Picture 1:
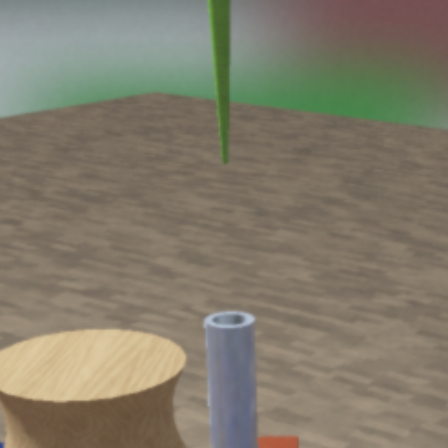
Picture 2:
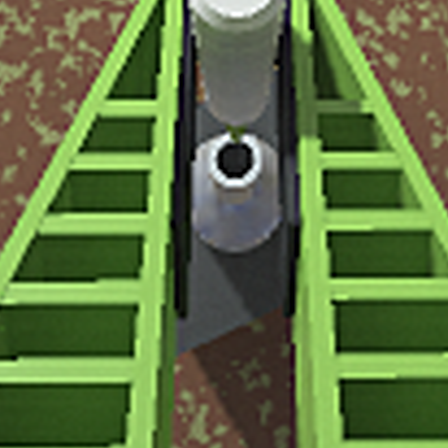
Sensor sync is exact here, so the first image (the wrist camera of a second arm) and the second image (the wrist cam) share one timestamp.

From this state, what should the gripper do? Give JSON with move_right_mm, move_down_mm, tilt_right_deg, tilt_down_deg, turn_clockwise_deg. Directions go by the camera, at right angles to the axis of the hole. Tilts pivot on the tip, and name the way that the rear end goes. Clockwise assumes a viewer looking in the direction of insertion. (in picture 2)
{"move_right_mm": -0.3, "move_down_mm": -0.2, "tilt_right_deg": 0, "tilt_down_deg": 0, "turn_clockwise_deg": 0}
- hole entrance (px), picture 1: [229, 319]
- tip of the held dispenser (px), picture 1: [225, 163]
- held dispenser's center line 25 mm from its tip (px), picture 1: [220, 41]
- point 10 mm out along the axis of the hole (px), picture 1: [228, 276]
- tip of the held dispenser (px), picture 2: [236, 140]
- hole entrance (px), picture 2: [235, 159]
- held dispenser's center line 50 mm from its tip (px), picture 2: [236, 97]
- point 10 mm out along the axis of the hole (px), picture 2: [235, 154]
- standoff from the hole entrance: 35.2 mm
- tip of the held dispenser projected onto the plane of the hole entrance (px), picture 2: [236, 160]
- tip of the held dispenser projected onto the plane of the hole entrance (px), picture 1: [231, 319]

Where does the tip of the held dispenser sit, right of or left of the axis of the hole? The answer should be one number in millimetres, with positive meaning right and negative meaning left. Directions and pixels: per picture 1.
0.3
